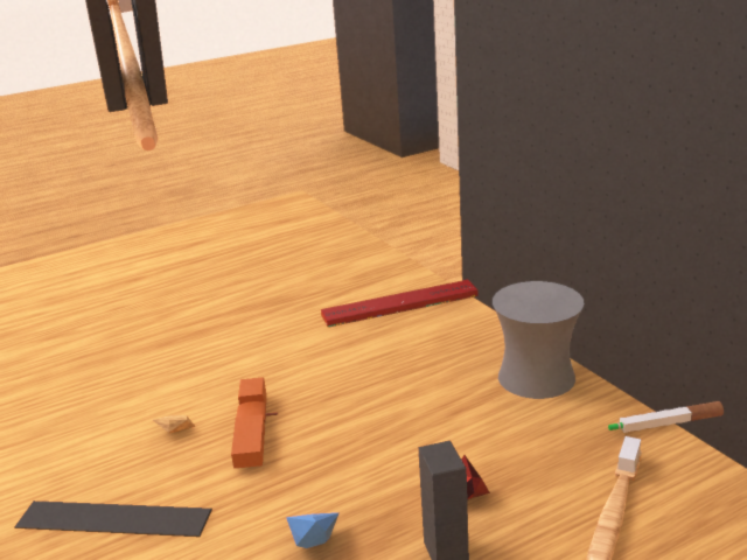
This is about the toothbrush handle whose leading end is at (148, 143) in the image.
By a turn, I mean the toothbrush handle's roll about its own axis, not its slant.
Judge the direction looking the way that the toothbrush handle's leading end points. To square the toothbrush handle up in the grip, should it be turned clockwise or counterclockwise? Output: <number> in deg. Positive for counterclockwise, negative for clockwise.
5
